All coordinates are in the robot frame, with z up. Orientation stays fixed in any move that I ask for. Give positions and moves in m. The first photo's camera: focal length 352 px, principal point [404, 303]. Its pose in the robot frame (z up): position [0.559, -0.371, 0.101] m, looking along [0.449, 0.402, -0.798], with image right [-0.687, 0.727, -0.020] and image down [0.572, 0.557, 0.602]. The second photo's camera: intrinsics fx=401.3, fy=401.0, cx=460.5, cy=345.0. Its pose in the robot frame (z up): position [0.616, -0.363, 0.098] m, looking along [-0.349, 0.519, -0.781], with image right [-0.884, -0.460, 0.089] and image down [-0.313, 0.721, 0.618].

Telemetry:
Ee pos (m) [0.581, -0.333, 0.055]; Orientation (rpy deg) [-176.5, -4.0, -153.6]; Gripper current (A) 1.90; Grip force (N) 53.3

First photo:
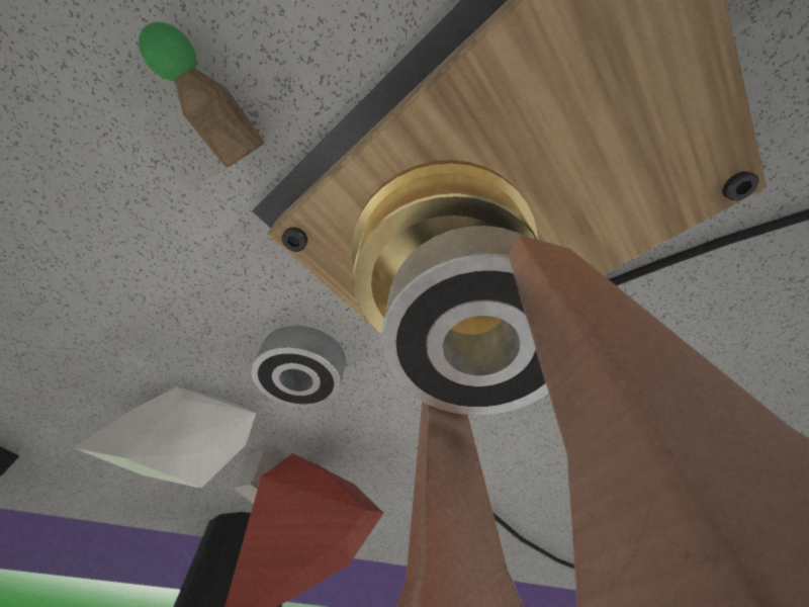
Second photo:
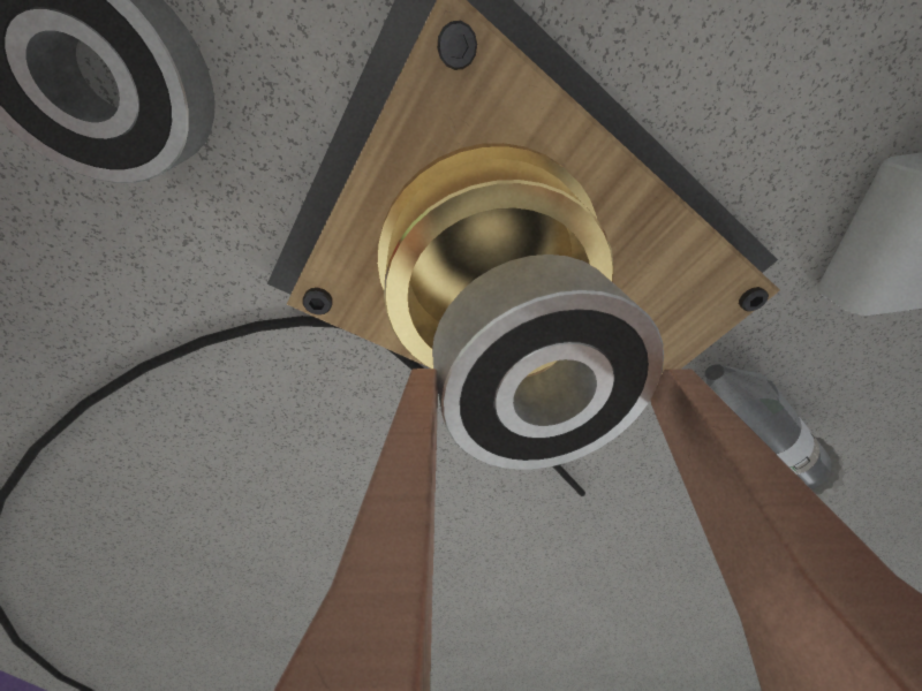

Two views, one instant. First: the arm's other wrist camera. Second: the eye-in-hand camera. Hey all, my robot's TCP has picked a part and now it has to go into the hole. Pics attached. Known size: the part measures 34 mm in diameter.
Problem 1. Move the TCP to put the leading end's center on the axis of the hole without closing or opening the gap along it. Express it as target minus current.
[0.005, -0.001, 0.000]
